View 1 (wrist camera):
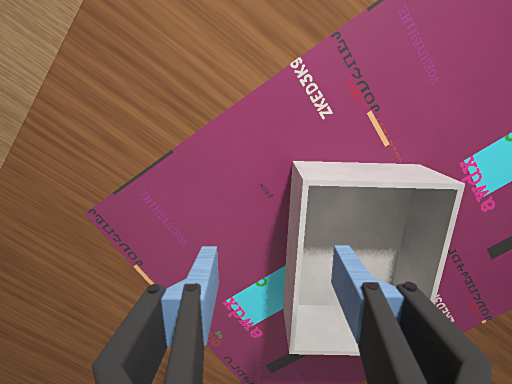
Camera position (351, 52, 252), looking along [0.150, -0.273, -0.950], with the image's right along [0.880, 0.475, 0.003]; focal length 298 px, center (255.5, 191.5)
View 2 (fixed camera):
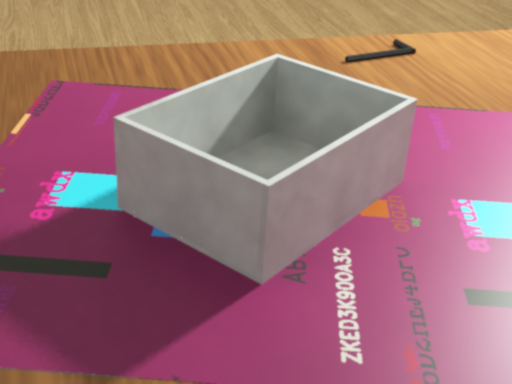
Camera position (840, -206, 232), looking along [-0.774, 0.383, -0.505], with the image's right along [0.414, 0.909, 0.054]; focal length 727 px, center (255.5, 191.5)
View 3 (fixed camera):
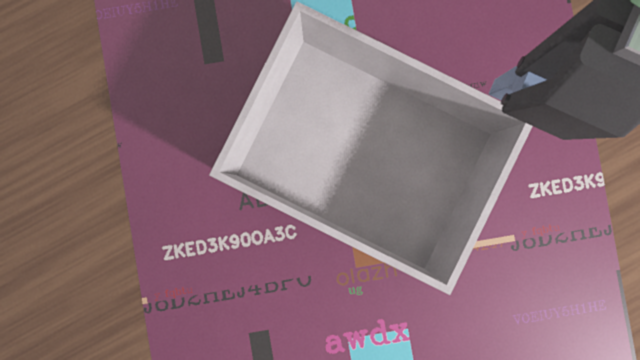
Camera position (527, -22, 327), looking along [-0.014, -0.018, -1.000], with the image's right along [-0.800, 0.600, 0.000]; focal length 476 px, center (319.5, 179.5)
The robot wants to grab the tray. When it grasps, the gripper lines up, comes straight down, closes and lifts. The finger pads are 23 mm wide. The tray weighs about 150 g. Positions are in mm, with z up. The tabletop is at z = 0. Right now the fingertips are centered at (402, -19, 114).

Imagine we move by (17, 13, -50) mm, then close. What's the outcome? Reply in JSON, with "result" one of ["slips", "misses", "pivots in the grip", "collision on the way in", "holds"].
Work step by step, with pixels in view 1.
Open fingertips: (257, 221) and (346, 221)
Their height above the table: 64 mm
Way in: clear.
Between the pads: nothing. They close 5 mm short of it.
Answer: {"result": "misses"}
